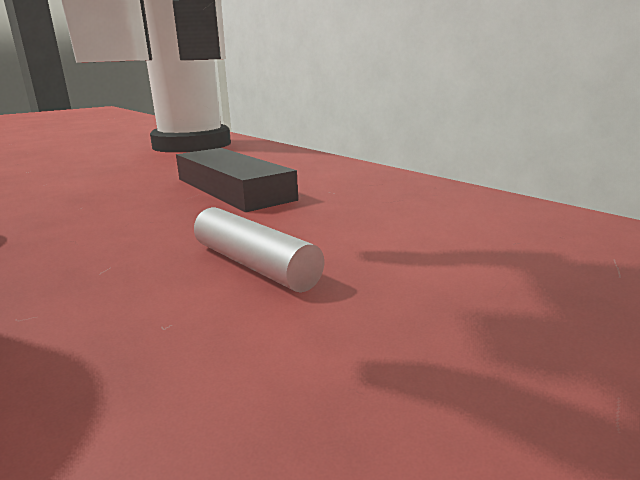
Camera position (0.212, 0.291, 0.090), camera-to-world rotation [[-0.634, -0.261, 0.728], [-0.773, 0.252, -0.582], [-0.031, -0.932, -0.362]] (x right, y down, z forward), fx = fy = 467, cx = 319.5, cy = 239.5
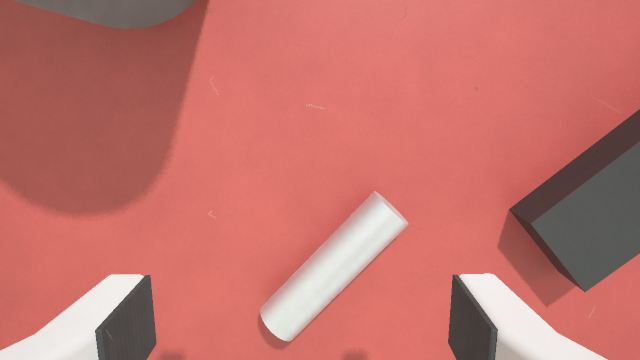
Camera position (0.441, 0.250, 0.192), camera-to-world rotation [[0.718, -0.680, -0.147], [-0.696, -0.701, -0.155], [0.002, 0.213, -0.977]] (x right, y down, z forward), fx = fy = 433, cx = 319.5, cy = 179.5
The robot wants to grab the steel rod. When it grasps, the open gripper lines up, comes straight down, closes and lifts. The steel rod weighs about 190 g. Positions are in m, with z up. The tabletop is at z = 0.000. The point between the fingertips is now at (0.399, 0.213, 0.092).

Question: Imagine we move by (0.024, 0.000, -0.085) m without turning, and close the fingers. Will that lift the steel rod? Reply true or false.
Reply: false

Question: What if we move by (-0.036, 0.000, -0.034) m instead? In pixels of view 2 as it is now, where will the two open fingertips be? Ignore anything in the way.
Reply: (121, 326) and (340, 325)

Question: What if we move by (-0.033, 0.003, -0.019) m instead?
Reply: (100, 340) and (344, 340)

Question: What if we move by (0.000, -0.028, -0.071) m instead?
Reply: (266, 268) and (443, 268)

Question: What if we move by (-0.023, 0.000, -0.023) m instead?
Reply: (133, 318) and (373, 318)

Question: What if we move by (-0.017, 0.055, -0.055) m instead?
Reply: (66, 163) and (272, 163)
